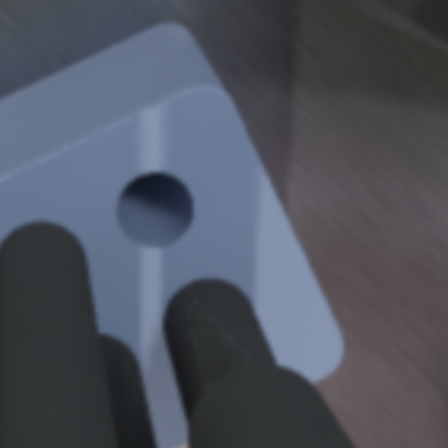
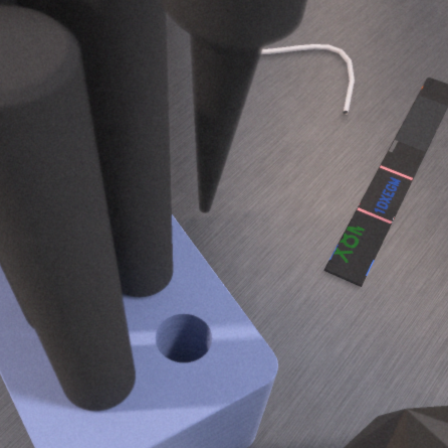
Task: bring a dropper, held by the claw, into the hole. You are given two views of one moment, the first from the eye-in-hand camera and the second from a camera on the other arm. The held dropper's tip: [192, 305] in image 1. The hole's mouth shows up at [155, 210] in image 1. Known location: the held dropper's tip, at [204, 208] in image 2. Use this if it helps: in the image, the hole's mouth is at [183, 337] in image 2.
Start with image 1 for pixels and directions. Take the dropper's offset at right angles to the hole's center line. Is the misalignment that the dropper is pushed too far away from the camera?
No
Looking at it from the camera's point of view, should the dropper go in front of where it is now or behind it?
behind
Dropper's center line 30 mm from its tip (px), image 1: [247, 411]
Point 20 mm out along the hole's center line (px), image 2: [183, 289]
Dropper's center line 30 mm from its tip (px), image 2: [226, 44]
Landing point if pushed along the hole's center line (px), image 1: [154, 189]
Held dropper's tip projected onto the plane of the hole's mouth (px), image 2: [198, 336]
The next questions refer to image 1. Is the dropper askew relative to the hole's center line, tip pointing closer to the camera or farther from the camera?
Farther
